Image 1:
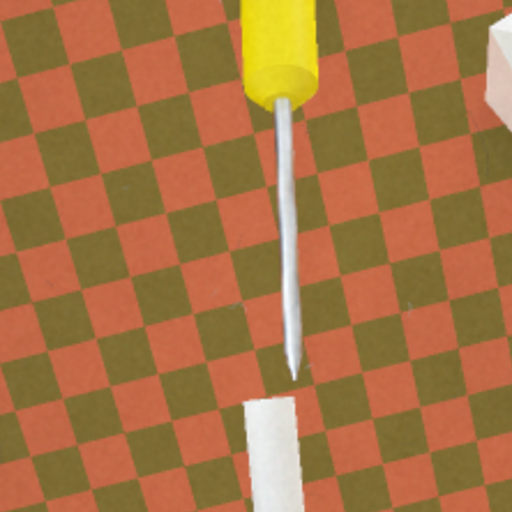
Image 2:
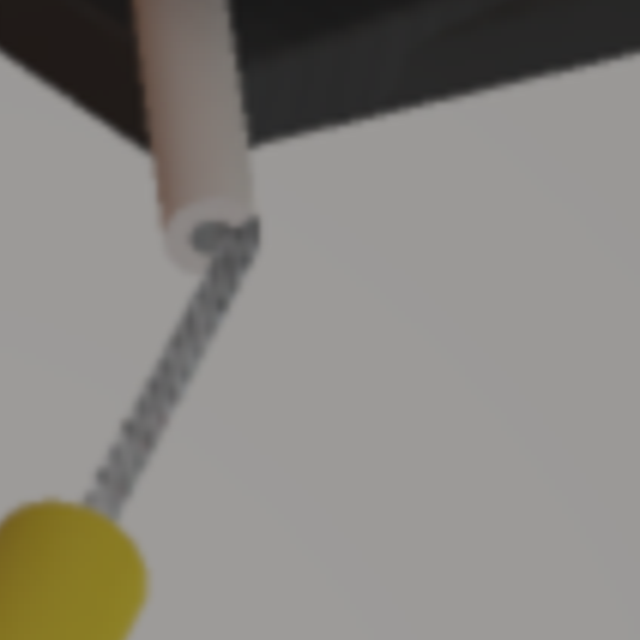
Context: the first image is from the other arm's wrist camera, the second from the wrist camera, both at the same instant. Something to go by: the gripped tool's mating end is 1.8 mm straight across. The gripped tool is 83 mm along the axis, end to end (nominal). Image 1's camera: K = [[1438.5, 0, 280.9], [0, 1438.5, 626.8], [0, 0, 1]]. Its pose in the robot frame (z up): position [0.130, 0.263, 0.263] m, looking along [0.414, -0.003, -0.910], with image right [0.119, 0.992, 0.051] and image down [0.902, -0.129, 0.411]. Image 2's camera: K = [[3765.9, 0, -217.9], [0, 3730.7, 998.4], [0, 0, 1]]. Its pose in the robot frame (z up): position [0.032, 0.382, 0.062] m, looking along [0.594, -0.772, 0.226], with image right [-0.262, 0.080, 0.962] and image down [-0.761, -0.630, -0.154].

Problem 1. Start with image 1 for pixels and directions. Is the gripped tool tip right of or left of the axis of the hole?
Right
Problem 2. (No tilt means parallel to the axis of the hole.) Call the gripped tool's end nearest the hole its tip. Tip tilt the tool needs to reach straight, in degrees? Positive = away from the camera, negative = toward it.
+22°
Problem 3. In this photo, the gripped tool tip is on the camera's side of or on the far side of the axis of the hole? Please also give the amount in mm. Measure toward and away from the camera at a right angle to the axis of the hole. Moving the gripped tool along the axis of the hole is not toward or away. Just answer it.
Camera's side, 1.6 mm
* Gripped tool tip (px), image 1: (294, 380)
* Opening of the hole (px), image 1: (268, 399)
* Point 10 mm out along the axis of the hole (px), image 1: (258, 291)
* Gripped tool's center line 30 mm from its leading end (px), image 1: (281, 91)
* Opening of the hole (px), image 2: (212, 237)
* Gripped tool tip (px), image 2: (256, 216)
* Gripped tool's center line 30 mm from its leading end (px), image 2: (71, 563)
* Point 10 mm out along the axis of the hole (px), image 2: (229, 365)
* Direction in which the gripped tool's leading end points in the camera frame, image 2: [0.35, -0.65, 0.68]
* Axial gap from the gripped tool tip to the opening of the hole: 1.5 mm
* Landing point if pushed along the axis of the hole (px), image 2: (253, 197)
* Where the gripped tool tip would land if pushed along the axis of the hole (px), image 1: (296, 396)
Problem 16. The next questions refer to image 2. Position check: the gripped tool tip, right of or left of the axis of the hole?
Right
